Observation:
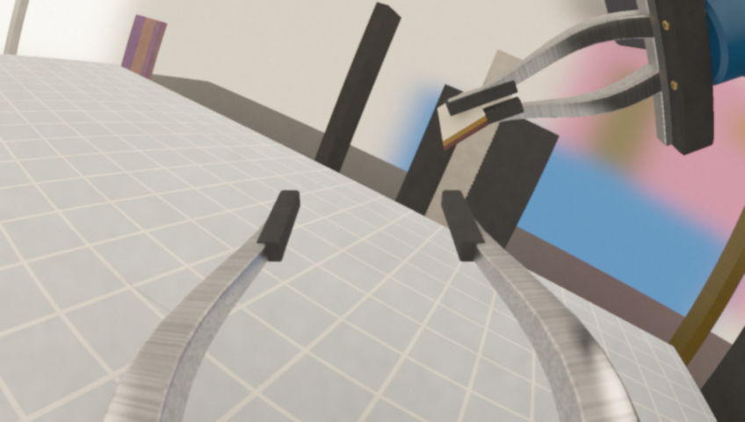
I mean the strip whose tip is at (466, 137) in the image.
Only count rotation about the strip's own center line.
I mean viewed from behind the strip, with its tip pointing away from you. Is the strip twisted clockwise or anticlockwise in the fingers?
Clockwise

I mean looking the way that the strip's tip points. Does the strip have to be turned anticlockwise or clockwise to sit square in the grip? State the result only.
Anticlockwise

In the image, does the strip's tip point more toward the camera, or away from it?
Toward
